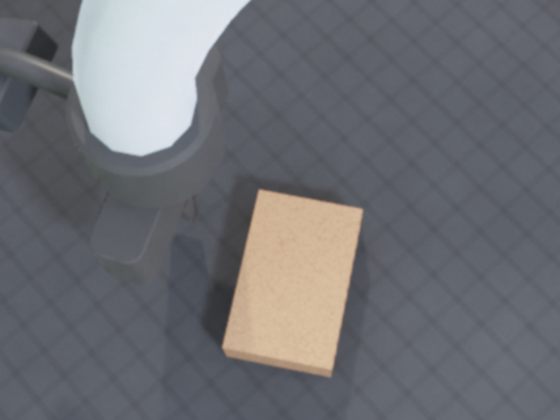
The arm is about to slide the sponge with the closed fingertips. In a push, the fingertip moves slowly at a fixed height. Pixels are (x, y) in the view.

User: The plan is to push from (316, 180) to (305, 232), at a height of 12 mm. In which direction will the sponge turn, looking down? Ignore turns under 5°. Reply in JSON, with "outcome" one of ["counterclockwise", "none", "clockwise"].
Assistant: {"outcome": "none"}

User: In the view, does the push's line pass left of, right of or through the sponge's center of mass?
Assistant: Through it

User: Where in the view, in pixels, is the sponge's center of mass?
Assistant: (294, 282)

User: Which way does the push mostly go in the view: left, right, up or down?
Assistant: down
